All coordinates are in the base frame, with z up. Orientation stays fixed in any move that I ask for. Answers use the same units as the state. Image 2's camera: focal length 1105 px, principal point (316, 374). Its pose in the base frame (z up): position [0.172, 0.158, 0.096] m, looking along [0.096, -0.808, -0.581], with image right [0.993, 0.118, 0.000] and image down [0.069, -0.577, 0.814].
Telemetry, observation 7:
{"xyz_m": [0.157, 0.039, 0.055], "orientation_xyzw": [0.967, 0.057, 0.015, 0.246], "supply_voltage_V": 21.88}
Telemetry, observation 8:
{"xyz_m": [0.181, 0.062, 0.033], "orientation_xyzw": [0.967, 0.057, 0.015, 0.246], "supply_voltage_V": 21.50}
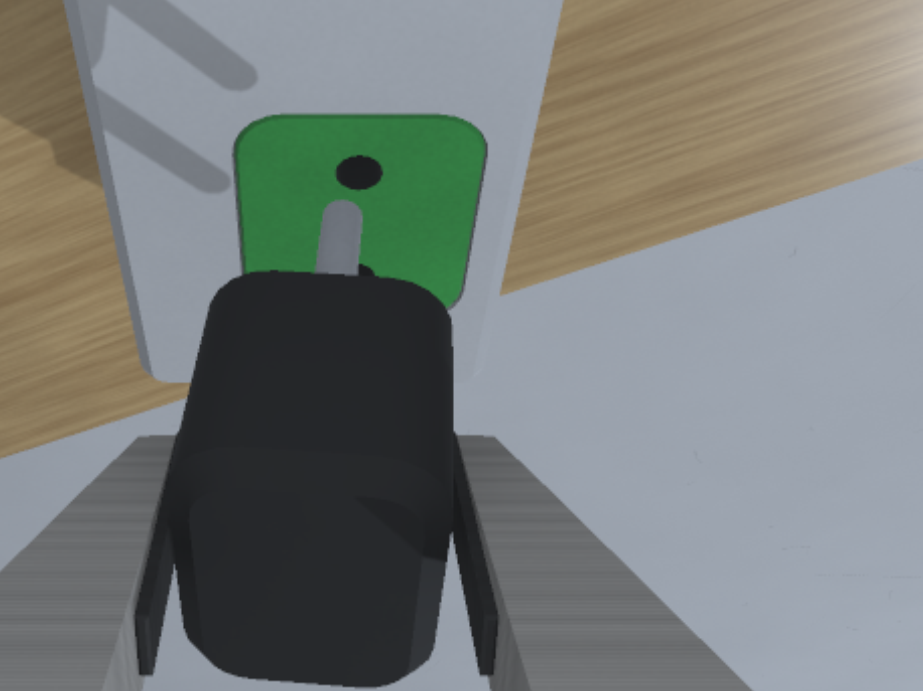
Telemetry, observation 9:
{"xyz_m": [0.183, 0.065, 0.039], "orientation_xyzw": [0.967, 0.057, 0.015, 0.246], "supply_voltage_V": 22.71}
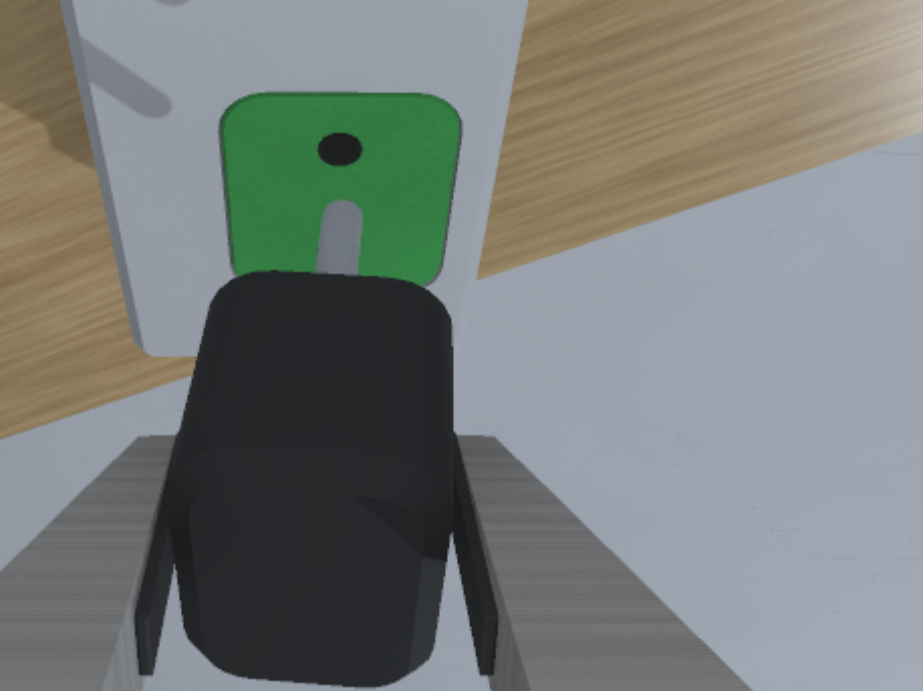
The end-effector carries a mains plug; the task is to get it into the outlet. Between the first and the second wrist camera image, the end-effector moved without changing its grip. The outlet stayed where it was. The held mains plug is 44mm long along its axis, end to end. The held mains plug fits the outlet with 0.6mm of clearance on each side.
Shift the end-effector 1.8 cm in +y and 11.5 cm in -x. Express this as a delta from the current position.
[-0.115, 0.018, 0.000]
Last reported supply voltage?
22.71 V
